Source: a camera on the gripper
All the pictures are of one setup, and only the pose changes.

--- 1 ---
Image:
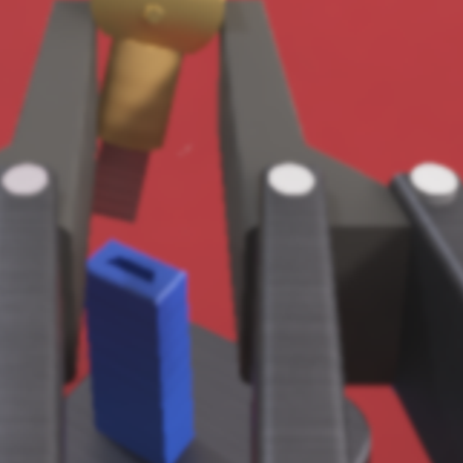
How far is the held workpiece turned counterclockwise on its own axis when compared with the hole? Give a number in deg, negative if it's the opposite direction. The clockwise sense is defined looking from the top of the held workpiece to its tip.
30

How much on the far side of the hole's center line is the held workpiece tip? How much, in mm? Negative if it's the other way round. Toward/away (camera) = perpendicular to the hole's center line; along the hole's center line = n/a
1.7

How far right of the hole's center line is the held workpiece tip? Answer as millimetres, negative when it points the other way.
-2.7

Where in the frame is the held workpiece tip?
[110, 216]

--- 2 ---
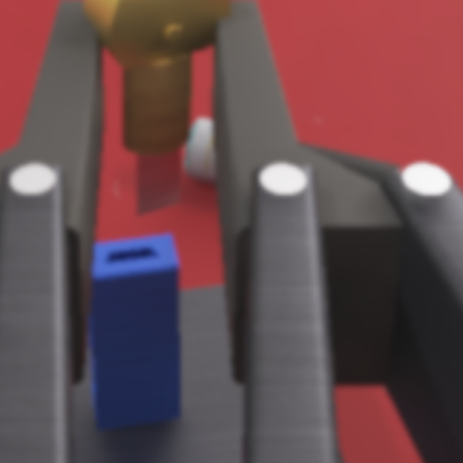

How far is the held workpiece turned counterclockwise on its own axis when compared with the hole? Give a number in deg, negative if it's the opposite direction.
17

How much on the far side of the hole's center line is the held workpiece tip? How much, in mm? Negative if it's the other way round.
-0.3

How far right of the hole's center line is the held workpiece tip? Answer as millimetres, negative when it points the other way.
4.2

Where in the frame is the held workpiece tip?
[156, 207]
